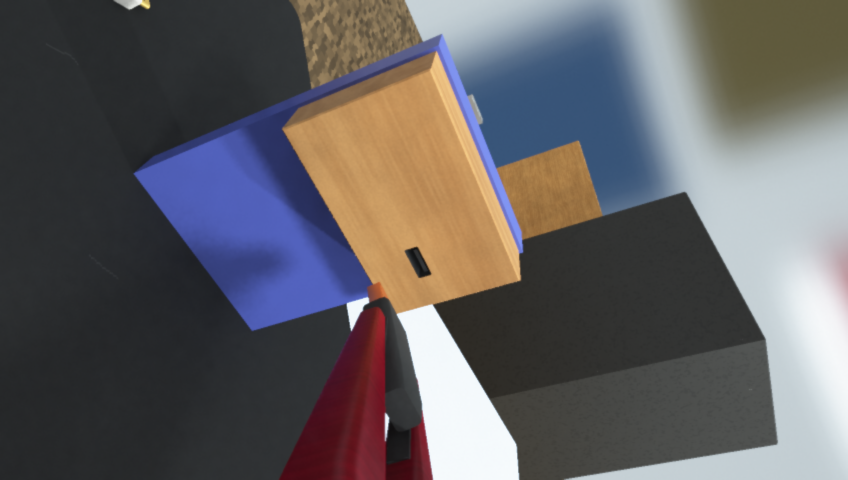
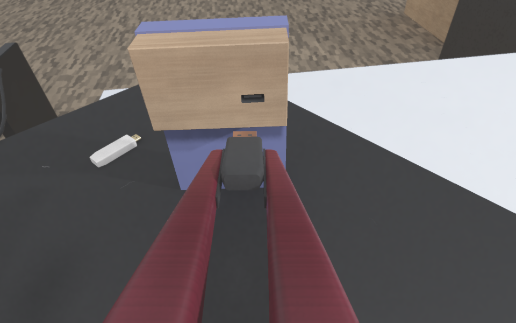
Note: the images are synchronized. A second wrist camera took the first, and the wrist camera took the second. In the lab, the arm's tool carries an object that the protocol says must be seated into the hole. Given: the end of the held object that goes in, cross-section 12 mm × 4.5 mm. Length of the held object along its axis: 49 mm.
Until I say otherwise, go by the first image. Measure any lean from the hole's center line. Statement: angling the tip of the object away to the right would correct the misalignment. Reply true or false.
true
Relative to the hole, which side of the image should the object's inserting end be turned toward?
Right
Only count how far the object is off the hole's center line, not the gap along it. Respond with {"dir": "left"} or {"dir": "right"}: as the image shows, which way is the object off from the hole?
{"dir": "left"}
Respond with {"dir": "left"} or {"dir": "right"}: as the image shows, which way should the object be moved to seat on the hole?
{"dir": "right"}
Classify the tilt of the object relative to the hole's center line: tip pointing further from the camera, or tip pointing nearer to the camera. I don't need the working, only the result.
Further
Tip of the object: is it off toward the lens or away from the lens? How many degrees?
Away from the lens, 8°
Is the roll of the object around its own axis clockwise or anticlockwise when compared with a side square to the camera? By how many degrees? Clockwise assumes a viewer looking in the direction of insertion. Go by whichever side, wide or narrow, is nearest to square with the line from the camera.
15° anticlockwise
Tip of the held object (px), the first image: [380, 298]
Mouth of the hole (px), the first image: [418, 262]
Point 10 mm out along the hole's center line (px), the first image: [414, 280]
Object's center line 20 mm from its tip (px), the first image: [387, 337]
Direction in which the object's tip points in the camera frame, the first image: [-0.16, -0.46, 0.87]
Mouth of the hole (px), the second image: [252, 98]
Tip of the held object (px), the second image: [245, 135]
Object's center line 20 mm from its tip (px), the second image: [244, 151]
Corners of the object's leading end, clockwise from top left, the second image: [233, 131], [256, 130], [256, 139], [233, 139]
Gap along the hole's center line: 21 mm
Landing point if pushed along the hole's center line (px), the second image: [245, 112]
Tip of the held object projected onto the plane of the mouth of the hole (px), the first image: [390, 259]
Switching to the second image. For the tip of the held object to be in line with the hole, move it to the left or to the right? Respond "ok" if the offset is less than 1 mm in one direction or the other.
Right
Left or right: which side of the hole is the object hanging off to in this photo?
left
